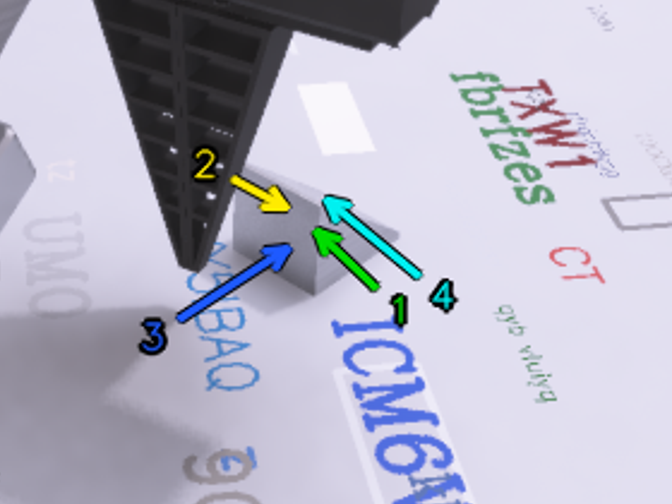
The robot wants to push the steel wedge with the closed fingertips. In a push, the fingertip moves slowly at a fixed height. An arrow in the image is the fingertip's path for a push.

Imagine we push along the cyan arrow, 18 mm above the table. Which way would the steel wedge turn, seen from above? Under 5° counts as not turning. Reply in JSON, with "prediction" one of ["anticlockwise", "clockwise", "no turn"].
{"prediction": "anticlockwise"}
